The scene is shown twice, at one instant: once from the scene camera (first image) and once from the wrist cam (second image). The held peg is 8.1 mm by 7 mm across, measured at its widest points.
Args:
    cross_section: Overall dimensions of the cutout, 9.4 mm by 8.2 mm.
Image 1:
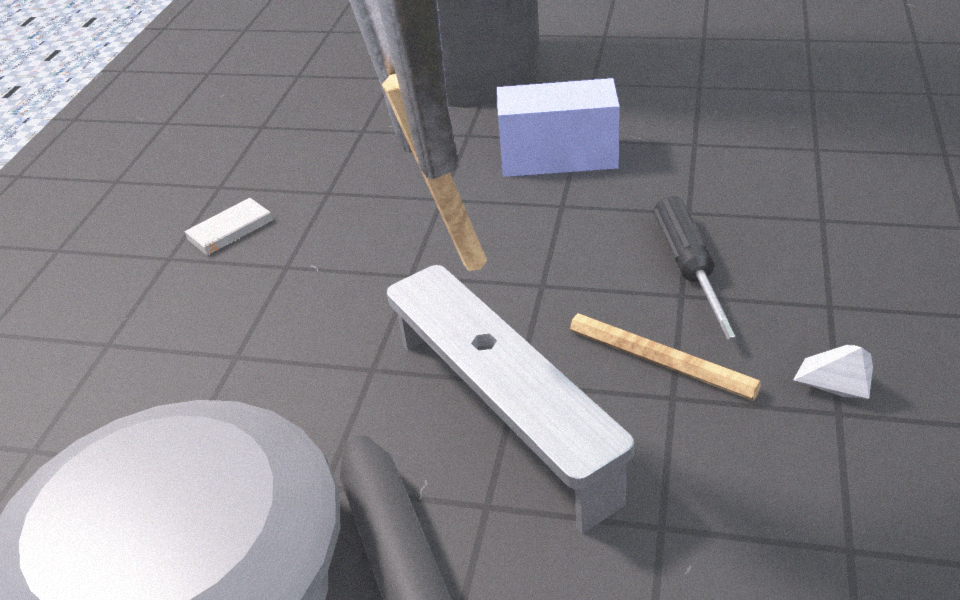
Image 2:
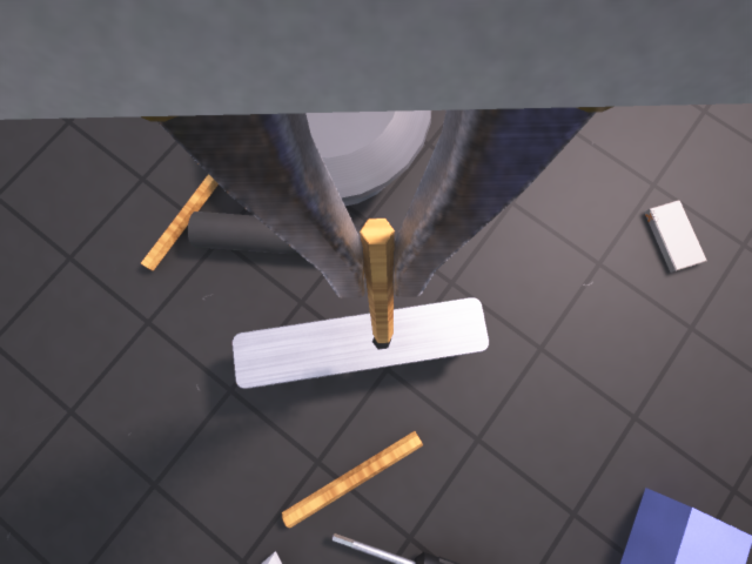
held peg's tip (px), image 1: (475, 262)
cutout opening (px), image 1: (484, 342)
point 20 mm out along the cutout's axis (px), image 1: (479, 299)
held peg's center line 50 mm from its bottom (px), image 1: (426, 150)
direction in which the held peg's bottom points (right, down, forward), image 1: [0.29, 0.63, 0.72]
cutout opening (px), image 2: (381, 340)
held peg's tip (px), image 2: (383, 334)
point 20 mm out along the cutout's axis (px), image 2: (382, 337)
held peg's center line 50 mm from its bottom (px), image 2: (379, 278)
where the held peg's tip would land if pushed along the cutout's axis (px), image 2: (381, 340)
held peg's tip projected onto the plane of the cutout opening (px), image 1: (484, 342)

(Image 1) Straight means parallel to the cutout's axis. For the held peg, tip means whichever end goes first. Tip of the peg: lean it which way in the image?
Left

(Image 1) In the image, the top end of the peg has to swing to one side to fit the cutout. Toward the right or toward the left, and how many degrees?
Toward the right, 12.4°

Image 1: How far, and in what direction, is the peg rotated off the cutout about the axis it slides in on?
7.8 degrees clockwise

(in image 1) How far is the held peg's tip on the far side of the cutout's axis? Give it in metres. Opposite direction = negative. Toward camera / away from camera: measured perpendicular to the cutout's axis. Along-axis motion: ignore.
0.000

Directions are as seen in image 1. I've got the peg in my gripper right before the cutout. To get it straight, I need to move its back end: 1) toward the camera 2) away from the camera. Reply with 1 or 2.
2

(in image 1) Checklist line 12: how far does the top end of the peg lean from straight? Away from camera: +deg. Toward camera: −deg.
-7.3°

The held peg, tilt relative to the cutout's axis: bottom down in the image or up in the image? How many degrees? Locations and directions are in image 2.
down, 14.3 degrees
